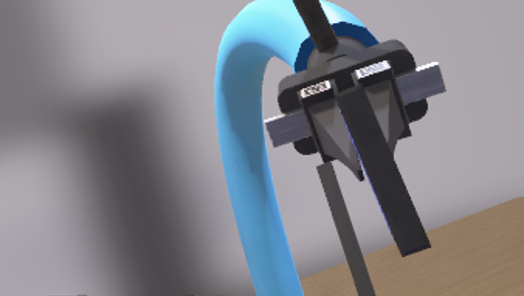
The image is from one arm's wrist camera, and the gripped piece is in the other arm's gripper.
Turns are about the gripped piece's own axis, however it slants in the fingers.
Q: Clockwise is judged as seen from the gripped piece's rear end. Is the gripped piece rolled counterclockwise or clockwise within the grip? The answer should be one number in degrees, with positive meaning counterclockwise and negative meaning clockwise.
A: -4
